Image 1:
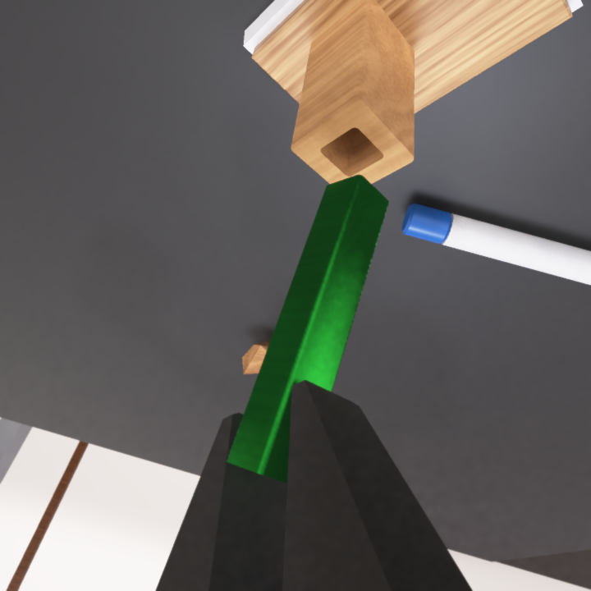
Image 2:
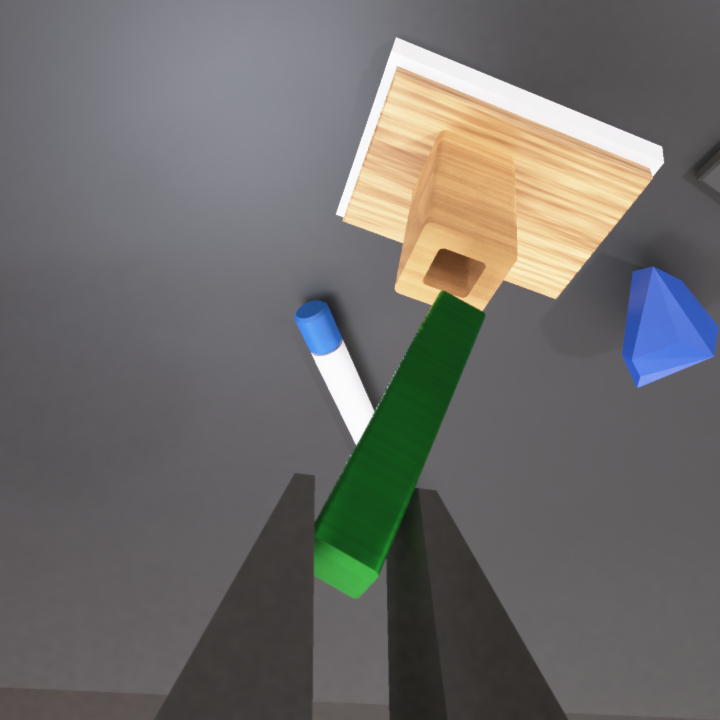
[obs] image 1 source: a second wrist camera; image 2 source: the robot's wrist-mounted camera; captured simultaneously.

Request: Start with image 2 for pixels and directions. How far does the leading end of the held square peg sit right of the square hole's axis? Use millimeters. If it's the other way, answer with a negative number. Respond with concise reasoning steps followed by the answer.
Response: Tip at (453, 318), square hole at (453, 273)
Gap along the axis ≈ 11.2 mm
Pushed straight in, it lands at (456, 281)
Its miss has a component of 3.5 px right
Scale that way ≈ 5.03 px/mm
Offset = 3.5 / 5.03 = 0.7 mm
Answer: +0.7
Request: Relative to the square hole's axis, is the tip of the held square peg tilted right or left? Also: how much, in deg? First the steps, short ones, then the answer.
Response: Tip at (453, 318)
50 mm back along its center line: (349, 537)
If it were straight, that would be at (432, 577)
The difference has a component of 85.4 px left
At about 7.65 px/mm, that's 85.4 / 7.65 = 11.2 mm
Its back end leans asin(11.2 / 50) = 13° that way, so its tip points right
Answer: Right, 13°
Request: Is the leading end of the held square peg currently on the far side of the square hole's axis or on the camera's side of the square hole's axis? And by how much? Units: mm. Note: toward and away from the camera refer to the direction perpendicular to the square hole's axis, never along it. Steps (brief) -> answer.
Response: Image 2: tip at (453, 318), square hole at (453, 273)
Image 1: tip at (357, 194), square hole at (351, 153)
Let g be the gap along the axis, d the offset away from image 2's camera, and s the offset to the right in image 2
s ≈ 0.7 mm
In image 2 it looks 8.4 mm out along the axis: 0.63 g + 0.78 d = 8.4
In image 1 it looks 1.9 mm across the axis (right is positive): 0.9 d + 0.43 s = 1.9
Solving: g = 11.1 mm, d = 1.8 mm
Answer: Far side, 1.8 mm
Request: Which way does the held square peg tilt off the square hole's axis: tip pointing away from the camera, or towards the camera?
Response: Away
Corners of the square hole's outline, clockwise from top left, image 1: (318, 150), (355, 125), (385, 156), (348, 177)
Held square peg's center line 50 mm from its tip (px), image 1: (273, 445)
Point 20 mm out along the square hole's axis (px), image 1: (344, 227)
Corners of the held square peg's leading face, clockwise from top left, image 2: (441, 288), (487, 313), (464, 347), (421, 323)
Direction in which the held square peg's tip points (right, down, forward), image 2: [0.38, -0.62, 0.69]
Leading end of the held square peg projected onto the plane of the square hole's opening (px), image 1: (360, 154)
